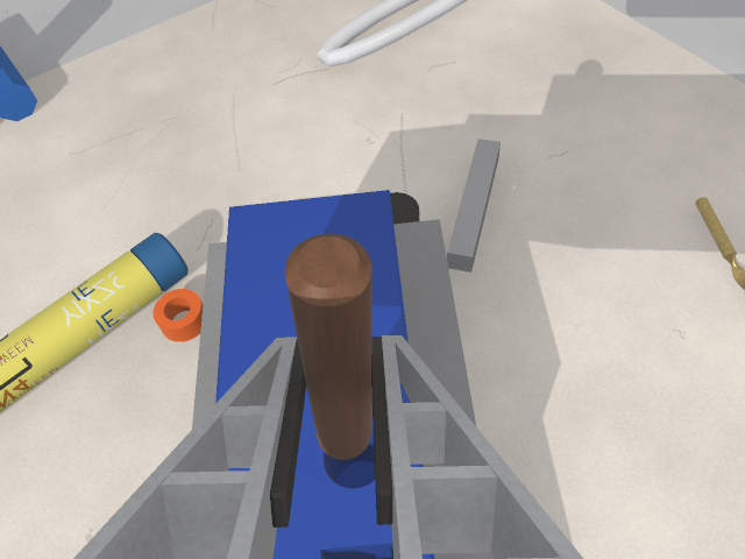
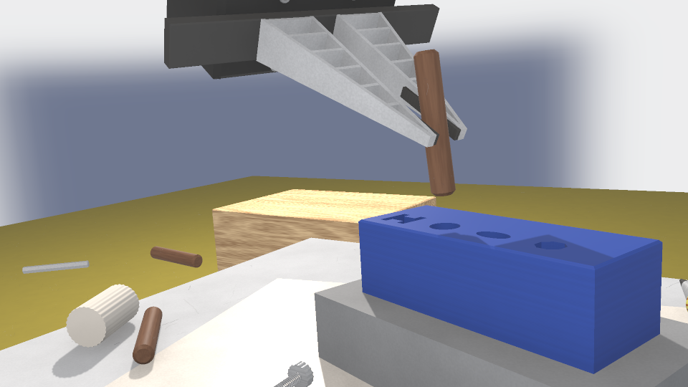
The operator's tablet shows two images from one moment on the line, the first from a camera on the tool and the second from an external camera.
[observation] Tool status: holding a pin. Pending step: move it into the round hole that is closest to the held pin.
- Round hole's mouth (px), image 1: [354, 457]
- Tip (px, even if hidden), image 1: [344, 435]
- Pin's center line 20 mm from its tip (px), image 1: [339, 385]
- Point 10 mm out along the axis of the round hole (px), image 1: [348, 434]
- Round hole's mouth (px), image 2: [444, 226]
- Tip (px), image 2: [443, 194]
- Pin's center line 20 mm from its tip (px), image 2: [436, 138]
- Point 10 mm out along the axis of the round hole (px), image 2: [443, 198]
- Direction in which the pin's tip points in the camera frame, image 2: [0.15, 0.98, 0.16]
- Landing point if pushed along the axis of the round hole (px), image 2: [444, 225]
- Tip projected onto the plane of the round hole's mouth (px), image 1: [351, 460]
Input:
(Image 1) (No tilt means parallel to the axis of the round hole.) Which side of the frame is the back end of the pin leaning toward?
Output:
Right
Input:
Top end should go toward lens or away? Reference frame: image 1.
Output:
away
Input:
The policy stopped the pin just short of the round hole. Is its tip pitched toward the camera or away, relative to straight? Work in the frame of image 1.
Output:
Its tip is pitched away from the camera.
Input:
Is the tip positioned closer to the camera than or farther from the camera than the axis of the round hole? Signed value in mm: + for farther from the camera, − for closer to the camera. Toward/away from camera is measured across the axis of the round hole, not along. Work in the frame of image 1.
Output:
0
